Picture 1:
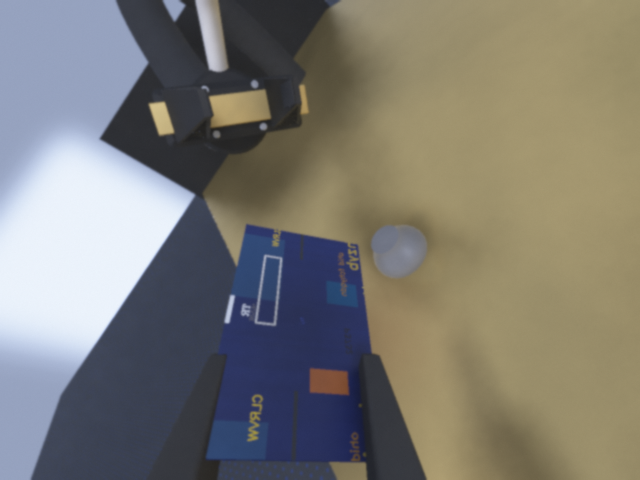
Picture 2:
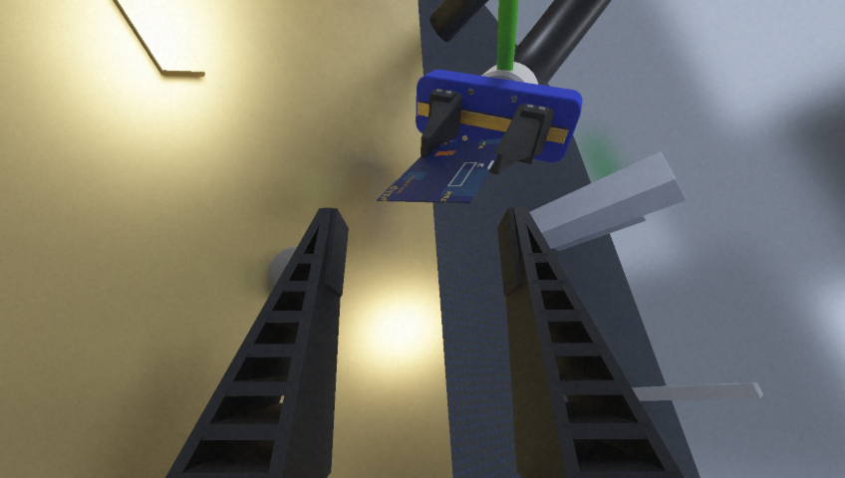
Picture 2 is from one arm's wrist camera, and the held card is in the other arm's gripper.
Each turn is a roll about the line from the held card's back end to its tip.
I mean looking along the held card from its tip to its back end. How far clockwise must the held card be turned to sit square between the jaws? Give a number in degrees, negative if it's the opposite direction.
15.8

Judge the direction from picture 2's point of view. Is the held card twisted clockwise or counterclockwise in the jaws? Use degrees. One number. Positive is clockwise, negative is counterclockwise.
-15.8

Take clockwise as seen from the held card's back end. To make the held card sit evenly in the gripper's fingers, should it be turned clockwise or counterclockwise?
Counterclockwise

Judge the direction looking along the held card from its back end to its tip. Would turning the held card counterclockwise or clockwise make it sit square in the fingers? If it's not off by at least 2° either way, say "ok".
Counterclockwise
